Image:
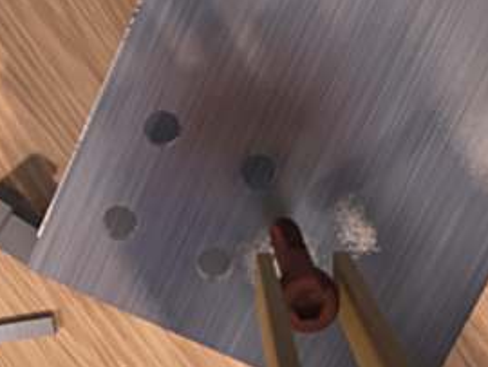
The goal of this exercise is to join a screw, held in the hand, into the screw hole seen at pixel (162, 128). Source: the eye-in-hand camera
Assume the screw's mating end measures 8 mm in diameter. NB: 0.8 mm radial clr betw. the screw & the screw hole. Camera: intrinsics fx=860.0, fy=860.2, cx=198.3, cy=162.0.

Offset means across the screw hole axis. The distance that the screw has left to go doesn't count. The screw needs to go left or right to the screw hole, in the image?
Left
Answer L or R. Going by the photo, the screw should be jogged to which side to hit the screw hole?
L
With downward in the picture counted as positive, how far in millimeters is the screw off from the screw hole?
+24.9 mm
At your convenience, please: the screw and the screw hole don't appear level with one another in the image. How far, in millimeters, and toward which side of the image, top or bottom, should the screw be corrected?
Toward the top, 24.9 mm
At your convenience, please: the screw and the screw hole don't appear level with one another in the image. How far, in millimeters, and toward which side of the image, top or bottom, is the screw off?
Toward the bottom, 24.9 mm
